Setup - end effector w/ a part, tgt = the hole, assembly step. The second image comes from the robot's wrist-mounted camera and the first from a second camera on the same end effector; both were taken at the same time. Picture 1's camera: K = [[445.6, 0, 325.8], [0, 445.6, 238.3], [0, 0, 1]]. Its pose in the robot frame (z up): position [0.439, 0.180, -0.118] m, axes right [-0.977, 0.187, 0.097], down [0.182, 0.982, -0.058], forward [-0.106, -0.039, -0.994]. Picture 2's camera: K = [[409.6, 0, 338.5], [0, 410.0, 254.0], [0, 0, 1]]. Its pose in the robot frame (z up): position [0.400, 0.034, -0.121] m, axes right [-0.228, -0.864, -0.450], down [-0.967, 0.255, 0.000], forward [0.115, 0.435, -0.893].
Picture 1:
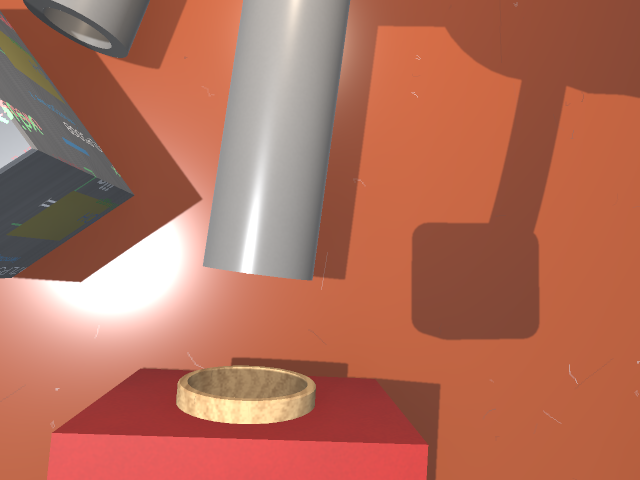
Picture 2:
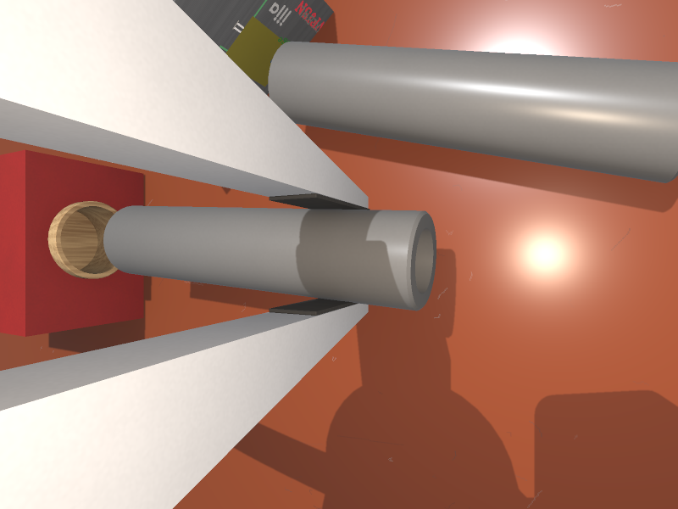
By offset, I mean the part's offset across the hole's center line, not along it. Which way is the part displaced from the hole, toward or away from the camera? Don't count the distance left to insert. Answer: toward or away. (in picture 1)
toward
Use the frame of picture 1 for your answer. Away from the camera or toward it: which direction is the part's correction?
Away from the camera.
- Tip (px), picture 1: [258, 273]
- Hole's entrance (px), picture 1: [248, 380]
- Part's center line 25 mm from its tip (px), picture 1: [272, 179]
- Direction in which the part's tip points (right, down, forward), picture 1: [-0.13, 0.99, -0.07]
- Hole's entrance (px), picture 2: [96, 240]
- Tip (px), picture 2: [136, 239]
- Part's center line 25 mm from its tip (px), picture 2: [178, 243]
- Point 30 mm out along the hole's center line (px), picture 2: [141, 238]
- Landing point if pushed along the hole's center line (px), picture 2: [94, 240]
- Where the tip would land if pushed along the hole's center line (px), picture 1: [250, 381]
